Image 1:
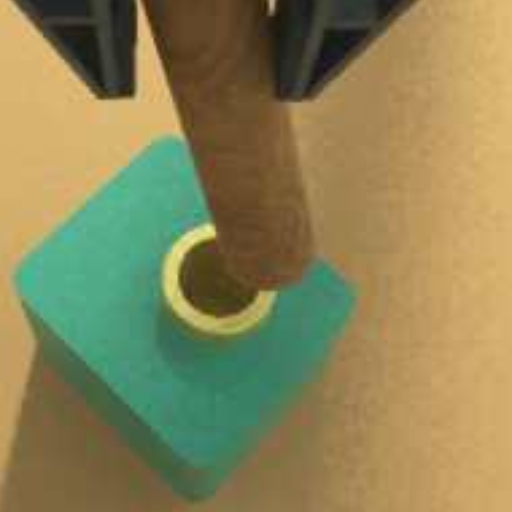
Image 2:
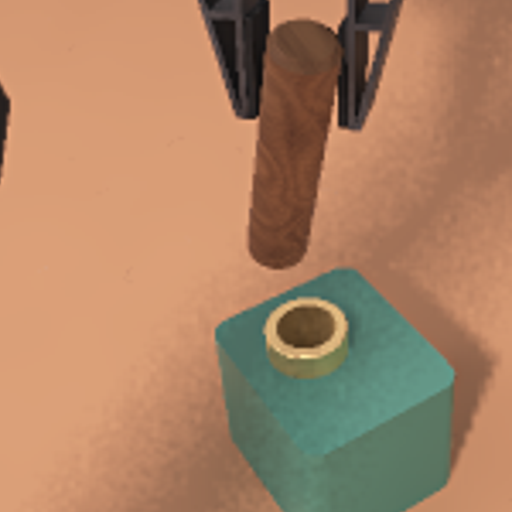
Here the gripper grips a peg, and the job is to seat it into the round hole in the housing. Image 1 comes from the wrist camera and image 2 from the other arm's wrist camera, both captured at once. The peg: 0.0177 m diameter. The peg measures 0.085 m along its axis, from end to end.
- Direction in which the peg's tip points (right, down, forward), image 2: [-0.13, 0.61, 0.78]
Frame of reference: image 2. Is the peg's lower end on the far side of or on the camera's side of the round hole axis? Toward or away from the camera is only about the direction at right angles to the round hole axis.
Far side
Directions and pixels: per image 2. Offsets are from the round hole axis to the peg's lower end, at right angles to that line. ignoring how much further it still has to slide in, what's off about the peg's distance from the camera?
it's too far
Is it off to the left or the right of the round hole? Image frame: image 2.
left
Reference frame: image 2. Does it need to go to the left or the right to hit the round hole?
right
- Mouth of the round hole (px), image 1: (219, 276)
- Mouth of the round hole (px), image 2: (306, 326)
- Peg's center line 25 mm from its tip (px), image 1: (251, 180)
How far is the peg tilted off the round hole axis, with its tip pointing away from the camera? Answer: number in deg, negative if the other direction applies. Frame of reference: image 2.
15
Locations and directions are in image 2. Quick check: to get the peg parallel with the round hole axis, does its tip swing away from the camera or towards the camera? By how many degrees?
15 degrees towards
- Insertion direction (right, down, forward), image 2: [0.03, 0.79, 0.61]
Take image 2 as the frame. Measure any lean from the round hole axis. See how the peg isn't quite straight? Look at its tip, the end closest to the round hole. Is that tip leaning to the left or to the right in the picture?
Left
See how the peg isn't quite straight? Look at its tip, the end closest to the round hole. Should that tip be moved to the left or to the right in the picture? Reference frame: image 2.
Right
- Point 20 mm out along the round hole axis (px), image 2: (302, 278)
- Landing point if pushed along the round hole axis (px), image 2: (282, 310)
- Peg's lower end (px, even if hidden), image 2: (276, 247)
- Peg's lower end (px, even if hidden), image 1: (271, 256)
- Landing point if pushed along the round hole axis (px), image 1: (261, 299)
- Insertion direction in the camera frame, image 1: [-0.04, 0.50, 0.86]
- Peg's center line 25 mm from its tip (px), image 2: (283, 196)
